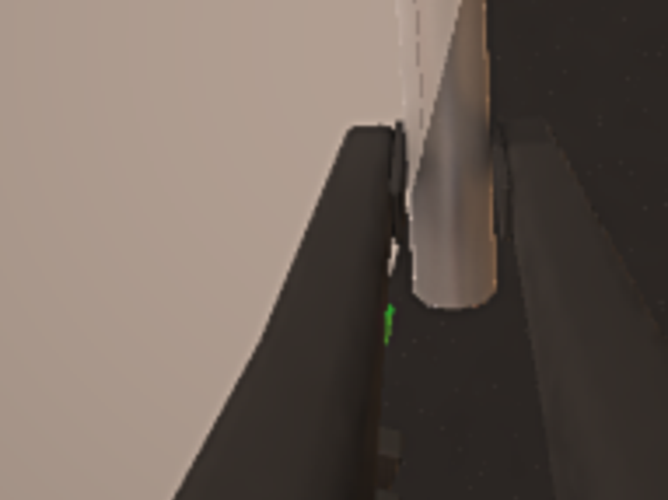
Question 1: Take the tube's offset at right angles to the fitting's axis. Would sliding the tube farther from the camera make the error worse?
No

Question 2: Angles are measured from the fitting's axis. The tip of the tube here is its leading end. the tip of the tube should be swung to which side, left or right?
left

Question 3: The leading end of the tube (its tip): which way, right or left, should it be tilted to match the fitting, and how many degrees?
Left, 20°

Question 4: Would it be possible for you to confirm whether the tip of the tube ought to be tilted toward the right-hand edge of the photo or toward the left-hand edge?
It ought to be tilted toward the left-hand edge.

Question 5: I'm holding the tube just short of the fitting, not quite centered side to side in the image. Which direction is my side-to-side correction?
Leftward.
